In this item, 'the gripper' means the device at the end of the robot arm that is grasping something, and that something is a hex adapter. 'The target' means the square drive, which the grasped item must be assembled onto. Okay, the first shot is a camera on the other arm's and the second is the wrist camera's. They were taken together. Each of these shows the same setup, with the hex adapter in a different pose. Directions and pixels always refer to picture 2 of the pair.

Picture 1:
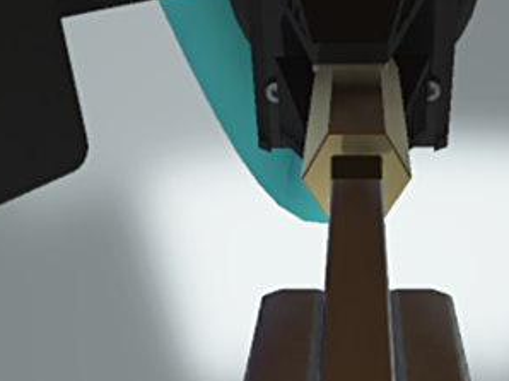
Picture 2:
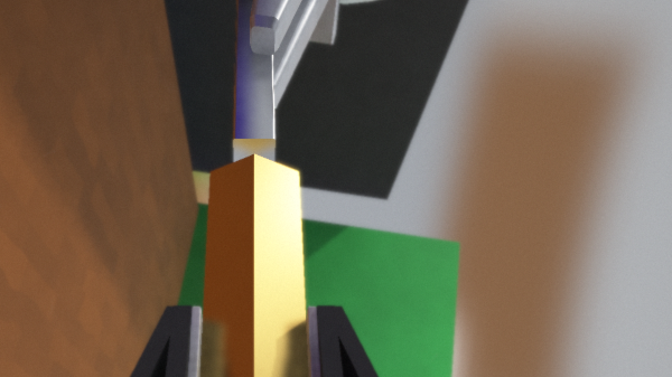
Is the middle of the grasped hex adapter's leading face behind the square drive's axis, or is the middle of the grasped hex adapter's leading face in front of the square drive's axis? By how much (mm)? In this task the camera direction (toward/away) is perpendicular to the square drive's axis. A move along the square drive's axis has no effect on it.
0.0 mm

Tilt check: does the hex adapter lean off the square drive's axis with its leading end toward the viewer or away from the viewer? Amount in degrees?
0°

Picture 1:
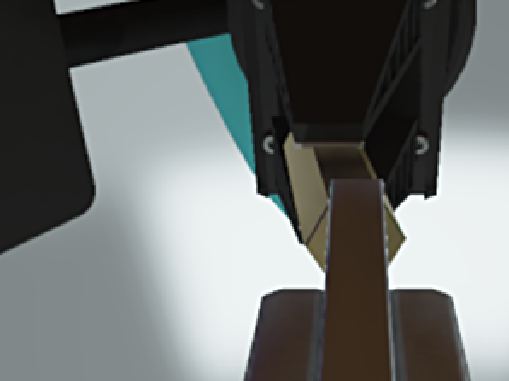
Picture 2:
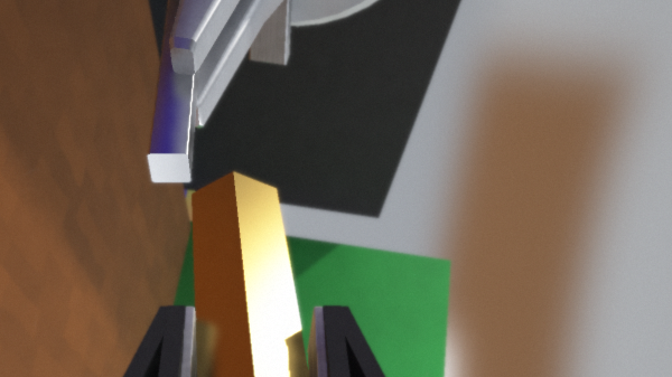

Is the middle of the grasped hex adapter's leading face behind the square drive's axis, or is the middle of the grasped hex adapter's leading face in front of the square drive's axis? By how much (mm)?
in front, 1.2 mm

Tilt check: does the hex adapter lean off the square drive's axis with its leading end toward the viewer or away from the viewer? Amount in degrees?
away, 9°

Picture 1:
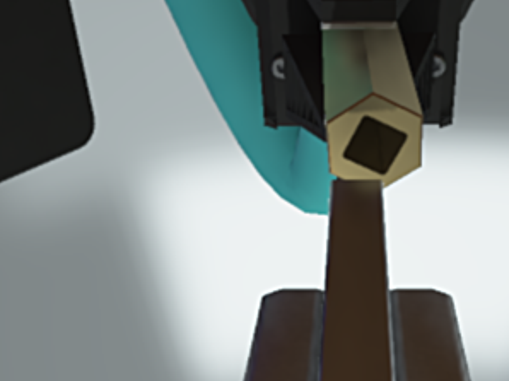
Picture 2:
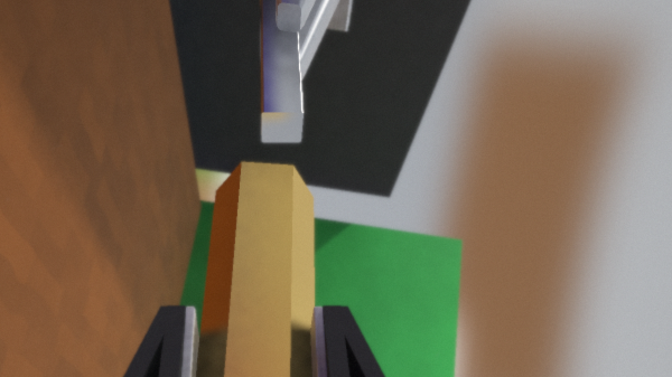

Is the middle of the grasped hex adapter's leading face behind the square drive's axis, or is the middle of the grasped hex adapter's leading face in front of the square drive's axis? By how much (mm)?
behind, 2.3 mm

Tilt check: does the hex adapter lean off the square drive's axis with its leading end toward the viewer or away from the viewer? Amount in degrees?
away, 3°
